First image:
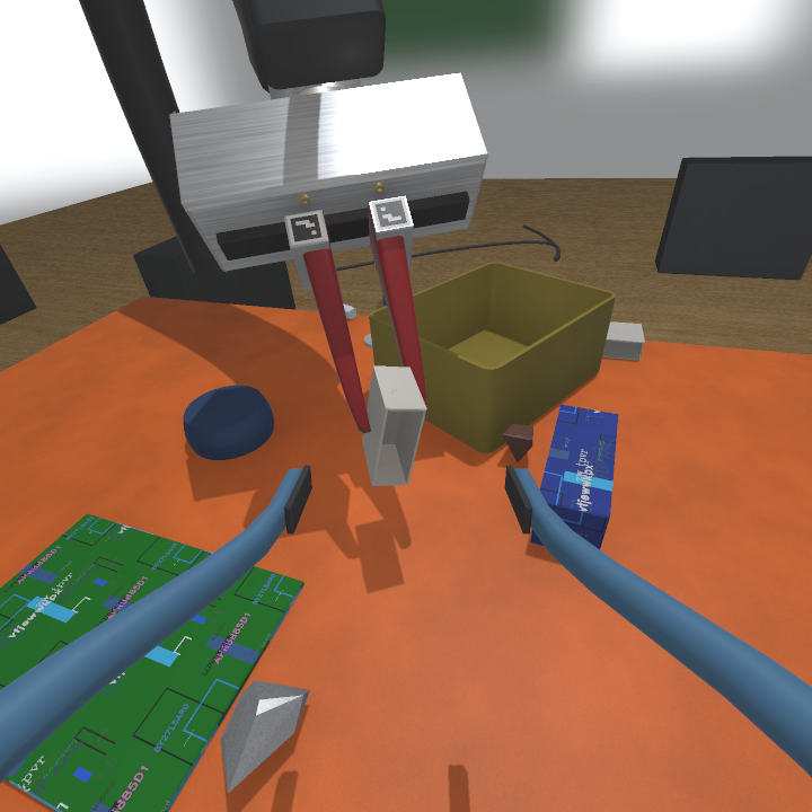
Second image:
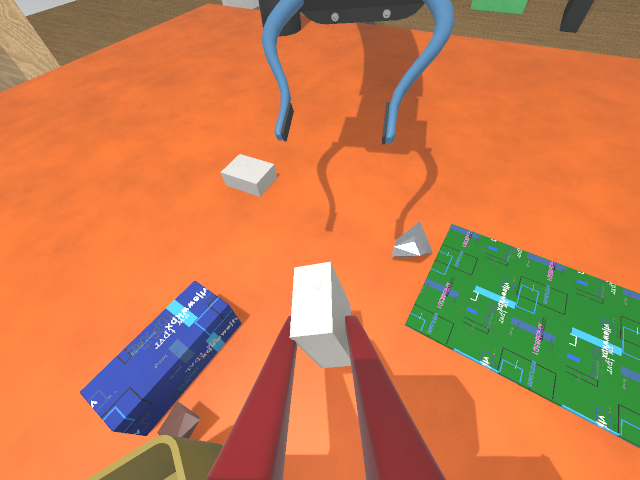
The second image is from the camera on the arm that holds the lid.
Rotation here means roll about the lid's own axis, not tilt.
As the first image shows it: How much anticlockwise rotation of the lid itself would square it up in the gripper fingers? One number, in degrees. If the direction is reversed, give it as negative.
16

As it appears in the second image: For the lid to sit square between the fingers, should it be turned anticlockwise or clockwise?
Clockwise

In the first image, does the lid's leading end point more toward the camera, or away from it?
Toward
